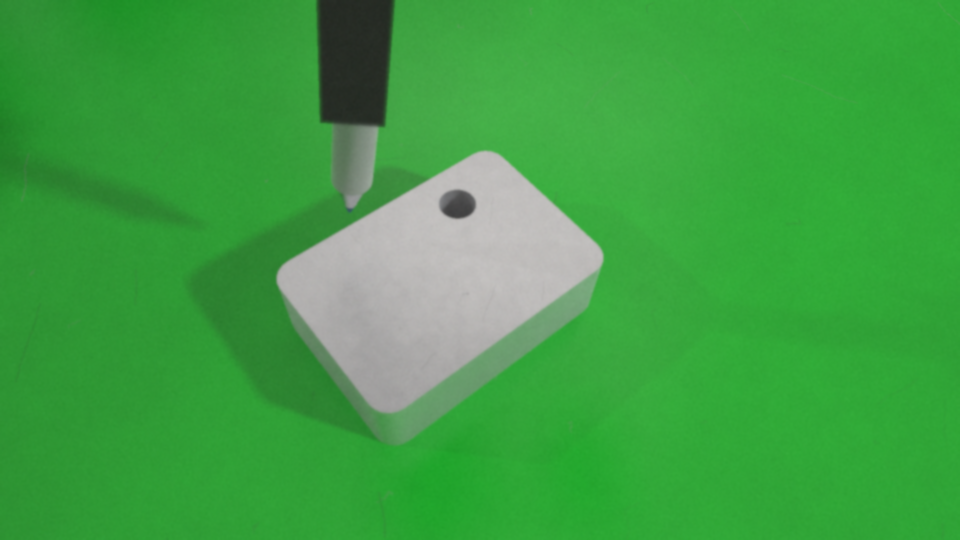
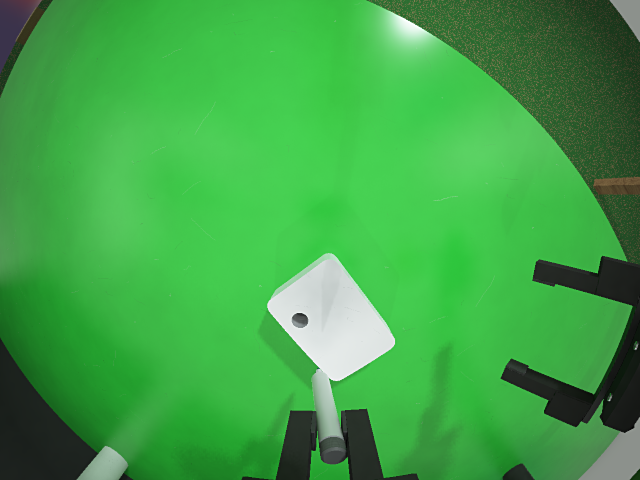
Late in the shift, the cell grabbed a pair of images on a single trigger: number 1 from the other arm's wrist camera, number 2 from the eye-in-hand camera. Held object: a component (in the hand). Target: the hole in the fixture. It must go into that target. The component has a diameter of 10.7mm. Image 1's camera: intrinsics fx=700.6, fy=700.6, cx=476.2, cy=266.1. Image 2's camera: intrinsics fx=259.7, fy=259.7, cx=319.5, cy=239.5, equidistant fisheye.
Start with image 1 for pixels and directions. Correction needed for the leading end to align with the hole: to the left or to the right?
Right
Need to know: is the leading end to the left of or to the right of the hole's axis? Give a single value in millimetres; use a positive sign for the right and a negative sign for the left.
-32
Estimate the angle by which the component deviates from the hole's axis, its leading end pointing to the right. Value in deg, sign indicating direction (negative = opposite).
-8.3
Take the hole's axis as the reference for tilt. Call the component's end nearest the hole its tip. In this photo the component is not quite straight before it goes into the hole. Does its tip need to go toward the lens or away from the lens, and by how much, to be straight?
Toward the lens, 6.2°
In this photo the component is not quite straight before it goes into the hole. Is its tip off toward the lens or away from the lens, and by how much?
Away from the lens, 6.2°
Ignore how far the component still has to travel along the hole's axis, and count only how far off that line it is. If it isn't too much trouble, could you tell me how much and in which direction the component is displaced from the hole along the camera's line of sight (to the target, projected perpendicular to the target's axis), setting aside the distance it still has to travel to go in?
10 mm toward the camera
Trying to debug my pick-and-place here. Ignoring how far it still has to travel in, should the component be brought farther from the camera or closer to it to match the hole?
Farther
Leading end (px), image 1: (349, 210)
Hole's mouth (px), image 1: (457, 204)
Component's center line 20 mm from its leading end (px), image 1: (352, 168)
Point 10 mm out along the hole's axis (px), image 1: (457, 182)
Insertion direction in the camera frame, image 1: [-0.04, 0.55, 0.83]
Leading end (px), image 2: (318, 368)
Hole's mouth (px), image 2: (299, 320)
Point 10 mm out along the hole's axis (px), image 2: (298, 326)
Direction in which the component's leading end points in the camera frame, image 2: [-0.08, 0.04, 1.00]
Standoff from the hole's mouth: 13 mm
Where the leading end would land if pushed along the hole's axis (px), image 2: (318, 358)
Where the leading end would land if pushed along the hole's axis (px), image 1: (354, 238)
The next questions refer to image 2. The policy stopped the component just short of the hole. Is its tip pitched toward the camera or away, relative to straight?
Its tip is pitched away from the camera.
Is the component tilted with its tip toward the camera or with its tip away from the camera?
It's tilted 9.4° with its tip away from the camera.
